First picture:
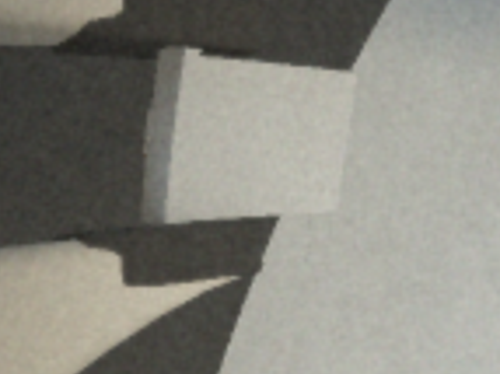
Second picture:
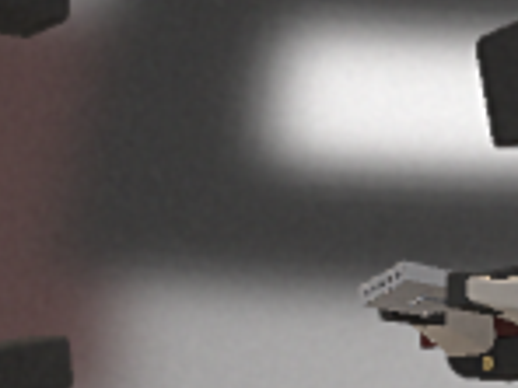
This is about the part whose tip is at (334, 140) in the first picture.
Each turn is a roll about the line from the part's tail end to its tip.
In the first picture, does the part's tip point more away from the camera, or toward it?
Away
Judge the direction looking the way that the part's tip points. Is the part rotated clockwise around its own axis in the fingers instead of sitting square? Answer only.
Yes
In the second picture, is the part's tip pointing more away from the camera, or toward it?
Toward
